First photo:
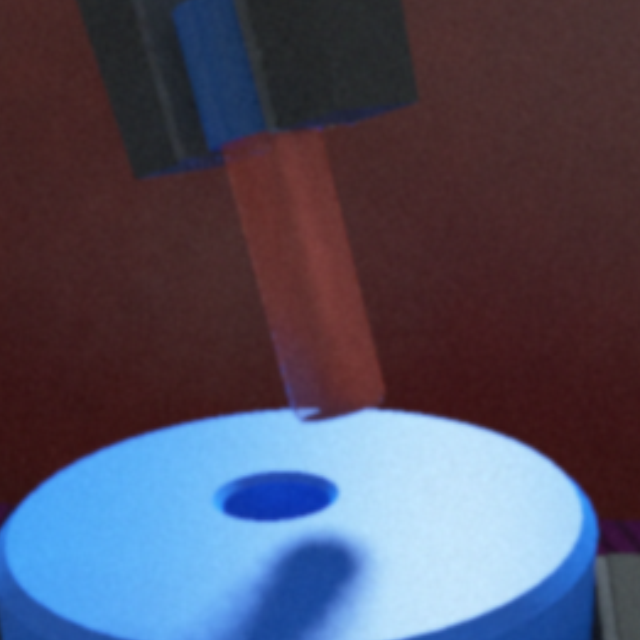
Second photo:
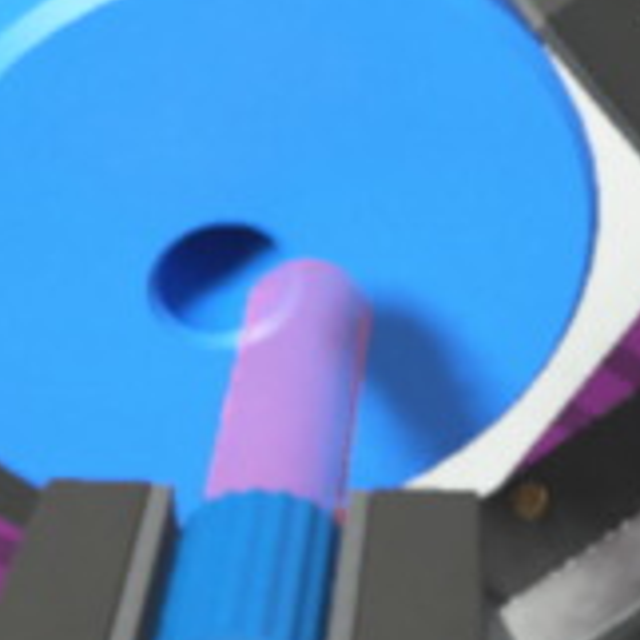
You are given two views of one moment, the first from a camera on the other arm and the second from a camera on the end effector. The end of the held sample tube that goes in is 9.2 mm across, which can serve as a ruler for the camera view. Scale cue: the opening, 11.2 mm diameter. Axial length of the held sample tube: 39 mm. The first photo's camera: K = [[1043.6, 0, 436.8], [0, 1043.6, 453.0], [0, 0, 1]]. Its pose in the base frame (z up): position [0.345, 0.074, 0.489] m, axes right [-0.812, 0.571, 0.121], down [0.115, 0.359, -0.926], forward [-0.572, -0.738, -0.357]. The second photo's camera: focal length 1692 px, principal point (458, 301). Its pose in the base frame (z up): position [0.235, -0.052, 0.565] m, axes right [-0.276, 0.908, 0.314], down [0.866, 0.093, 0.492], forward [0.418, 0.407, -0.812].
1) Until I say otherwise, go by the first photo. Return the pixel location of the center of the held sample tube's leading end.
(341, 410)
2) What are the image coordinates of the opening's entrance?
(276, 494)
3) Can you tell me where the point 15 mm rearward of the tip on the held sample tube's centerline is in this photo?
(302, 260)
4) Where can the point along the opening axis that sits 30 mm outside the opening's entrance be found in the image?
(257, 196)
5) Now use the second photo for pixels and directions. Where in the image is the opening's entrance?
(225, 286)
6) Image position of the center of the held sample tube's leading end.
(311, 303)
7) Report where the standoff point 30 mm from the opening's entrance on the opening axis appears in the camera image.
(277, 532)
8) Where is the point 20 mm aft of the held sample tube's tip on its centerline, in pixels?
(279, 480)
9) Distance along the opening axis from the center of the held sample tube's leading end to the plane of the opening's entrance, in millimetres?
9.3 mm
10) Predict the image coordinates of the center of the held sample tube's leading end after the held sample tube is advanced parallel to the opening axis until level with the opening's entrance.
(293, 238)
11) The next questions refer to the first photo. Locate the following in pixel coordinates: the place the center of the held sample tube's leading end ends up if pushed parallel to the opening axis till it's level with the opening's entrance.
(344, 496)
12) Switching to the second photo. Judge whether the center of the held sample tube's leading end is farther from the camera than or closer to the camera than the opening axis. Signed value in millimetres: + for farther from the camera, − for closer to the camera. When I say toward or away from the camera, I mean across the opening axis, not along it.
-3.1
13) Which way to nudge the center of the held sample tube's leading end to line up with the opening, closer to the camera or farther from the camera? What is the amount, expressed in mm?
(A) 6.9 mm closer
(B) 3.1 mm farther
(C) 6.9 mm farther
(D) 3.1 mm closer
B
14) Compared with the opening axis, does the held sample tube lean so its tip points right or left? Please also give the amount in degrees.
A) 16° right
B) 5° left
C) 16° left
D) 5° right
A
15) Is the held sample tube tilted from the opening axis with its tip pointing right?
yes
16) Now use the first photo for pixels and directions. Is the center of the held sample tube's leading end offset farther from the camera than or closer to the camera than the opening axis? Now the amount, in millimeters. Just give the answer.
1.4 mm closer
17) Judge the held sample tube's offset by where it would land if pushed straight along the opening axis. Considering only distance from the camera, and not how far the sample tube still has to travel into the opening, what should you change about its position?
Move it farther from the camera
